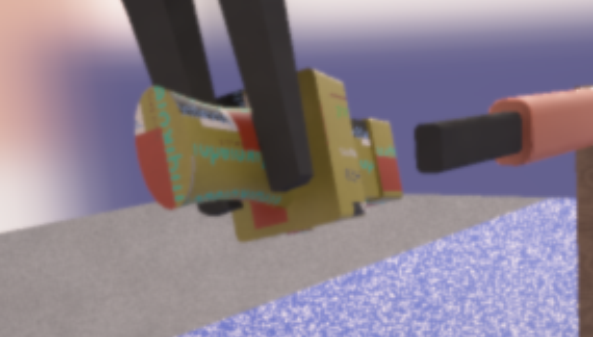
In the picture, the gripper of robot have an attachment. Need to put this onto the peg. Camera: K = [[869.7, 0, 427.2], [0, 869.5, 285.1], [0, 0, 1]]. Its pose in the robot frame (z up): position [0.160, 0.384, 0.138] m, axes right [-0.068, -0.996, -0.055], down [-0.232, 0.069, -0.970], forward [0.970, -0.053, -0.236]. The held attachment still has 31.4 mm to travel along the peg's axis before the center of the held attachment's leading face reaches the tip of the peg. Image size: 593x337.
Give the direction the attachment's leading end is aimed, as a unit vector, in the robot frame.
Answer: [0.87, -0.47, -0.16]

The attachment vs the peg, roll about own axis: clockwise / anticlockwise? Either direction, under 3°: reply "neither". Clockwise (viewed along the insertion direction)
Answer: Anticlockwise

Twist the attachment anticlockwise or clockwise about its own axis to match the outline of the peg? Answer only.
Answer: Clockwise

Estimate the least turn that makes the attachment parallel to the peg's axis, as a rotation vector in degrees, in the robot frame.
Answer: [-5, -7, -5]

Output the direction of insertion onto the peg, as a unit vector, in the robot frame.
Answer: [0.83, -0.56, 0.00]

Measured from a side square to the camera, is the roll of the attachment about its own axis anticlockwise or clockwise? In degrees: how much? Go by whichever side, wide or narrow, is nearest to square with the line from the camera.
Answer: 17° anticlockwise

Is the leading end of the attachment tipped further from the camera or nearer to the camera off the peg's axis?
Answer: Further

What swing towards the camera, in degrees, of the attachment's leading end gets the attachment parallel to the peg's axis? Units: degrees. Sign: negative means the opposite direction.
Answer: 7

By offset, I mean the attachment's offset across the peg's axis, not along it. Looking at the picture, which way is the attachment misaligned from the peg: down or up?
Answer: Down

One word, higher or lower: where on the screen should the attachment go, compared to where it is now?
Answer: higher

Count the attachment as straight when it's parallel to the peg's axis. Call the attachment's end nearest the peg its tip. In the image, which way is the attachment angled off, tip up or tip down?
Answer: Tip down

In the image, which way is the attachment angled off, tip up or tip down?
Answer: Tip down

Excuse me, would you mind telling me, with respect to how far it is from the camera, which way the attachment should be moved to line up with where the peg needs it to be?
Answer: Farther from the camera

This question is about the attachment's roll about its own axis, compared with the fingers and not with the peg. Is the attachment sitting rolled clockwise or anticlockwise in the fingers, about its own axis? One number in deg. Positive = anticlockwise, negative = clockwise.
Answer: -5

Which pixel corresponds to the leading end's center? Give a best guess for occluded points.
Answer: [372, 166]

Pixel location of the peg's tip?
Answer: [428, 148]

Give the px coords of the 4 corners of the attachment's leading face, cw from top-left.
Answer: [341, 134], [390, 121], [404, 198], [355, 210]

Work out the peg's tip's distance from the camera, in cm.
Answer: 24.1 cm

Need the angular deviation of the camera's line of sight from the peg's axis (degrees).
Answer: 31

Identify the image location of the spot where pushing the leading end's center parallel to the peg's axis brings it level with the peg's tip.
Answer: [436, 152]
